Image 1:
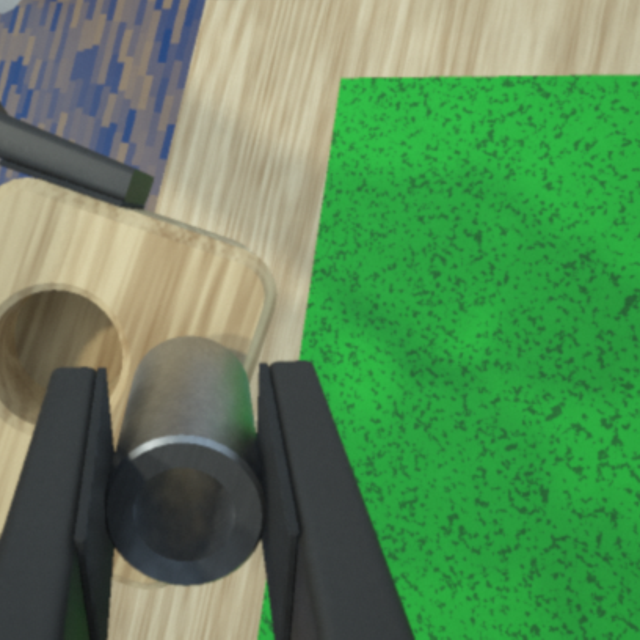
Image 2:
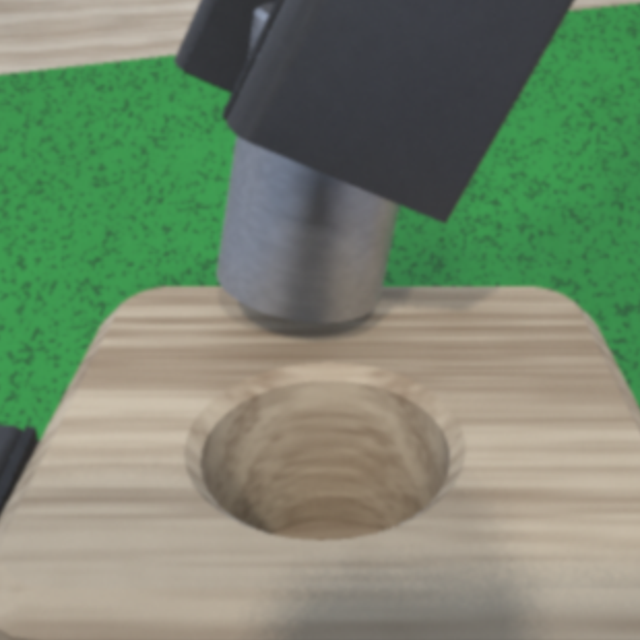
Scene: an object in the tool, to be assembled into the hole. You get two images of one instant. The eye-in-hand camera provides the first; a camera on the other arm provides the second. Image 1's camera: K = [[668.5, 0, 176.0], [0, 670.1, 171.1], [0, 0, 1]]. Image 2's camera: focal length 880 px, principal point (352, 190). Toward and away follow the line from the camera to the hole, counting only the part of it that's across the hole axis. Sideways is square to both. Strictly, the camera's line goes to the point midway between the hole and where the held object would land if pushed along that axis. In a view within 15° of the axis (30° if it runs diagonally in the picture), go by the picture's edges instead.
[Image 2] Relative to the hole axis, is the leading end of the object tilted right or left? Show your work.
Leading end at (299, 281)
10 mm back along its center line: (316, 186)
If it were straight, that would be at (296, 185)
The difference has a component of 19.5 px right
At about 10.68 px/mm, that's 19.5 / 10.68 = 1.8 mm
Its back end leans asin(1.8 / 10) = 10° that way, so its leading end points left
Answer: left
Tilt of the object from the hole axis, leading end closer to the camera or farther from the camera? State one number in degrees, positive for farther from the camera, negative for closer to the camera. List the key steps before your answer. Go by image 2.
If it were straight, the object would be seen about 63° from end-on
It's seen about 64° from end-on
Its back end leans 64 - 63 = 1° farther from the camera, so its leading end points closer to the camera
Answer: -1
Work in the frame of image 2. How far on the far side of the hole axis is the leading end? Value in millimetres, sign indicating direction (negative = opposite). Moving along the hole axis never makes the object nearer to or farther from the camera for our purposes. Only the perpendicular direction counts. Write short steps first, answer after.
Image 2: leading end at (299, 281), hole at (325, 438)
Image 1: leading end at (190, 392), hole at (52, 360)
Let g be the gap along the axis, d the offset away from image 2's camera, and s the offset to the right in image 2
s ≈ -2.0 mm
In image 2 it looks 14.8 mm out along the axis: 0.8 g + 0.6 d + 0.01 s = 14.8
In image 1 it looks 17.1 mm across the axis (right is positive): 0.91 d + 0.41 s = 17.1
Solving: g = 3.8 mm, d = 19.7 mm
Answer: +19.7
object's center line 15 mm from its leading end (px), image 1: (187, 454)
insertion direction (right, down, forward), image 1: [0.01, 0.04, 1.00]
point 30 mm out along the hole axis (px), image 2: (320, 62)
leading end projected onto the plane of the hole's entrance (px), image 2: (300, 315)
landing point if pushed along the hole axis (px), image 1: (190, 384)
